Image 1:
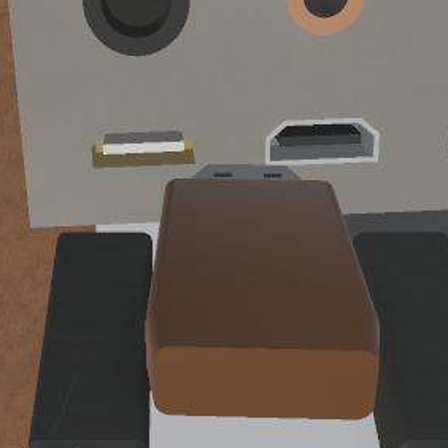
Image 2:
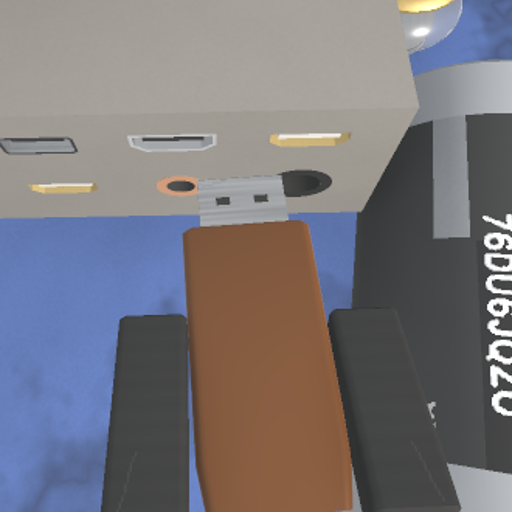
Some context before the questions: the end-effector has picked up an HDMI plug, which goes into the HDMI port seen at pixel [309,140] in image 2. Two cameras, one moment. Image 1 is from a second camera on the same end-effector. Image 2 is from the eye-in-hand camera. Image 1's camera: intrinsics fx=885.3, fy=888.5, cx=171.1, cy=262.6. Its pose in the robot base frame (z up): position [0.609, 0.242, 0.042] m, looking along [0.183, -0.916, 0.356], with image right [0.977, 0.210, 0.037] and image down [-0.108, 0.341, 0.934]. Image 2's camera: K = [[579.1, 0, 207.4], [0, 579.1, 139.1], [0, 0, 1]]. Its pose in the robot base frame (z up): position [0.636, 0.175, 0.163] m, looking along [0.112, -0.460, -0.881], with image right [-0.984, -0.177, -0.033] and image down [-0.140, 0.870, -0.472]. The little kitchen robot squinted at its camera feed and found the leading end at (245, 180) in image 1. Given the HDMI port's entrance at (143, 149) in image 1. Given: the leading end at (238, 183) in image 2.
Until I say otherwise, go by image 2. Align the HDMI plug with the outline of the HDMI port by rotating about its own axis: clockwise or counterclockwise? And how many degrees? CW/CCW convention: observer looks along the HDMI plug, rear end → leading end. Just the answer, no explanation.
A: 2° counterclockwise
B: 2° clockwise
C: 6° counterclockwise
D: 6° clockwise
A
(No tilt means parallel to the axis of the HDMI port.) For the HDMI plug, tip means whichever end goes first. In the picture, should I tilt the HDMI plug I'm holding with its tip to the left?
No
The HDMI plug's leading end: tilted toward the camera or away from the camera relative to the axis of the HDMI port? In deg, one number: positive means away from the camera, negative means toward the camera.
4
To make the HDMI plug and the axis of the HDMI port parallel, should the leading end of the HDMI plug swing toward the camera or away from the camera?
Toward
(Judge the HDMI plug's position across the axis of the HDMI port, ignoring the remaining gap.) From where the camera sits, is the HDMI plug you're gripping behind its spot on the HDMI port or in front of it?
In front
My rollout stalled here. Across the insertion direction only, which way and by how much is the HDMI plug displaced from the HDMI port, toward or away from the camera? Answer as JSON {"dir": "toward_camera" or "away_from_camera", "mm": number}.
{"dir": "toward_camera", "mm": 3.7}
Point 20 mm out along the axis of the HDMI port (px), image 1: (142, 189)
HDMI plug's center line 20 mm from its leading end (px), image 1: (251, 244)
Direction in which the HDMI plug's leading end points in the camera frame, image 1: [0.04, -0.43, 0.90]
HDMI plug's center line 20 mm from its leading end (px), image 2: (252, 300)
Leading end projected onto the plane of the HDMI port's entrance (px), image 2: (236, 135)
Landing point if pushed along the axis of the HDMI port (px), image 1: (238, 162)
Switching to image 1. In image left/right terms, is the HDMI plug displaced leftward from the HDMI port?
No
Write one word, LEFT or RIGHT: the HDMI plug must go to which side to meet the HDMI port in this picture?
LEFT
